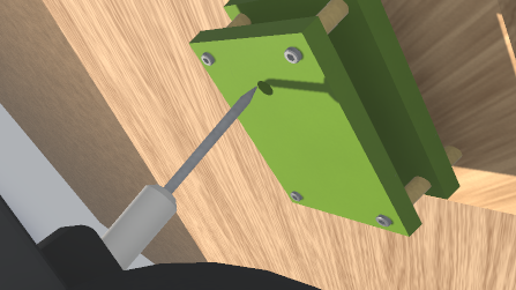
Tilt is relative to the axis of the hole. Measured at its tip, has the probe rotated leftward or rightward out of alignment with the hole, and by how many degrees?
Leftward, 4°
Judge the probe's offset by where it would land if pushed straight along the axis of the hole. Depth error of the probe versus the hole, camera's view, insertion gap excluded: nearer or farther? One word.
nearer
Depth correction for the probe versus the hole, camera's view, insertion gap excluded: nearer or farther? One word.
farther
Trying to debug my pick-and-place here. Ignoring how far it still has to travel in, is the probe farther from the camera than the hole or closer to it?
Closer
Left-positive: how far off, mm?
1.9 mm
